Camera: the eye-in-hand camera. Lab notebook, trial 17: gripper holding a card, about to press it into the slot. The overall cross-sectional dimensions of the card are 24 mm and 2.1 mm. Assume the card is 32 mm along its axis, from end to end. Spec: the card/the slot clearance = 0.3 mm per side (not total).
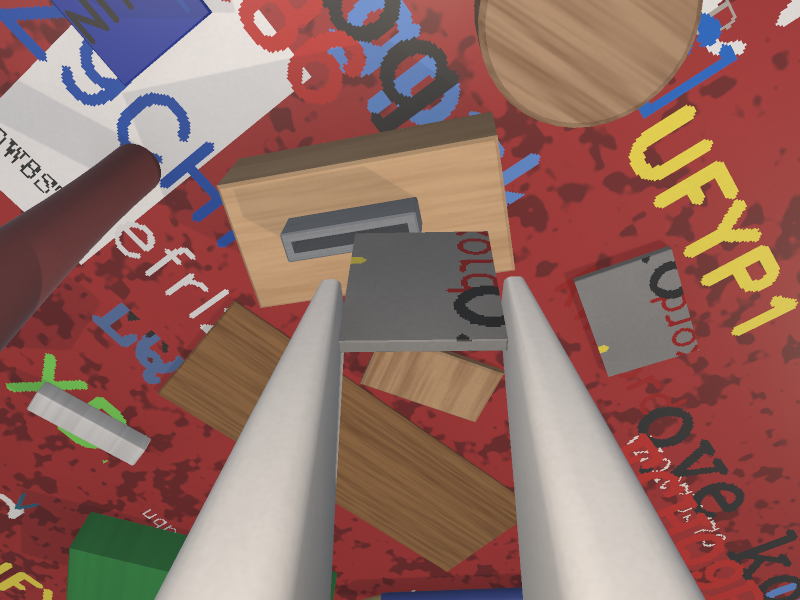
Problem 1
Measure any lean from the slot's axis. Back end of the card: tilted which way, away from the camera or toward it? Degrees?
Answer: Away from the camera, 3°
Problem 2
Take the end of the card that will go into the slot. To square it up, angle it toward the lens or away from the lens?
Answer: Away from the lens
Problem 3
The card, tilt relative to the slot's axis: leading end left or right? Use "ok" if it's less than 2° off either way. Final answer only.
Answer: left
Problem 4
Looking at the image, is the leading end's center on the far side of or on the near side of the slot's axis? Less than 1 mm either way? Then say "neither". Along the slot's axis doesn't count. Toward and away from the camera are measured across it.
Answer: near side
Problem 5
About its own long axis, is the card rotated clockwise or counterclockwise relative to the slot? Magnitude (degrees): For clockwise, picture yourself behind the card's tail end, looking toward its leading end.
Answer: 10° clockwise
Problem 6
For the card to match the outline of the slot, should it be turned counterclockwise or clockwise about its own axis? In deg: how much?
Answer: 10° counterclockwise
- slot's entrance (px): x=349, y=238
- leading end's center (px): x=421, y=236
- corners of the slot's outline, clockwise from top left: x=290, y=241, x=407, y=222, x=410, y=235, x=294, y=253
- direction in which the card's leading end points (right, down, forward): [0.02, -0.57, 0.82]
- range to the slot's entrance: 13.6 cm
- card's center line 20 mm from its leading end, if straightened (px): x=417, y=291
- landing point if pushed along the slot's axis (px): x=423, y=209
